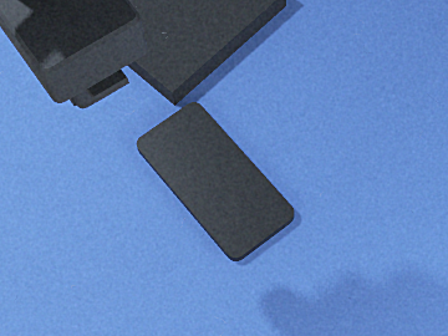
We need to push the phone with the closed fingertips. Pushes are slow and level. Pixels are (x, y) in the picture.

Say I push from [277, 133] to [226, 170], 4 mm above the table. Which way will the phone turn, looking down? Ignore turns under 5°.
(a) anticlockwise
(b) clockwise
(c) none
c

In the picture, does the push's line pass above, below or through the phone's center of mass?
Through it

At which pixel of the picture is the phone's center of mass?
[214, 179]

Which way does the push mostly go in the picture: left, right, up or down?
left
